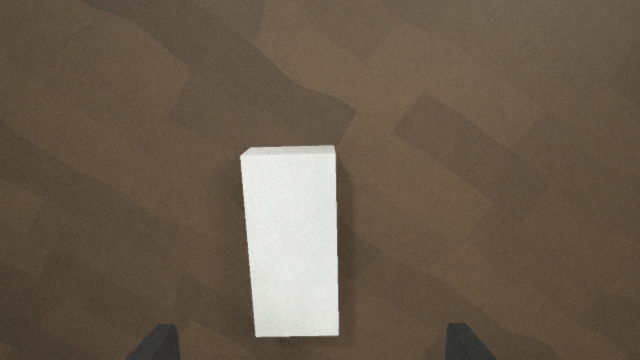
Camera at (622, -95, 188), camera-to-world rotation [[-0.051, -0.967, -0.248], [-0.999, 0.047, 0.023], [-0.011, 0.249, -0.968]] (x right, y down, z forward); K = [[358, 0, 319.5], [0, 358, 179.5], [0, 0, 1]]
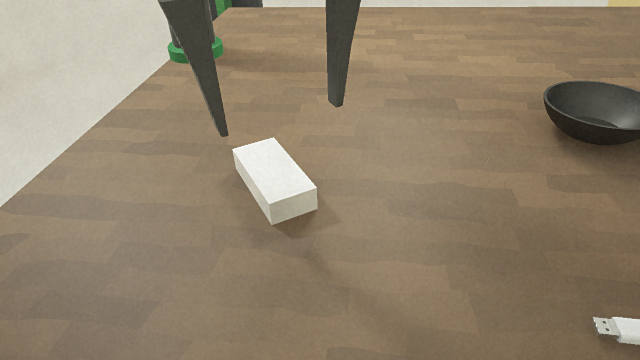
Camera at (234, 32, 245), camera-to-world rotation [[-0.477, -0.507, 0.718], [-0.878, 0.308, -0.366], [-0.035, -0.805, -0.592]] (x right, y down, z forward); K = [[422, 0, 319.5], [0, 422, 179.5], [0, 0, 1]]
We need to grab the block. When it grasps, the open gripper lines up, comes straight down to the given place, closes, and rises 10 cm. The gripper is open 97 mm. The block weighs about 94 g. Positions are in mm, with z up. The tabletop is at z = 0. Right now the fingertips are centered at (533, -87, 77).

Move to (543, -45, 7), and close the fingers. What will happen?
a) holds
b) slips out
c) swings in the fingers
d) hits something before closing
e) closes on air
d

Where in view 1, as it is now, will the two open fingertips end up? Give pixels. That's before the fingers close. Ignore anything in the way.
(151, 241) and (327, 240)
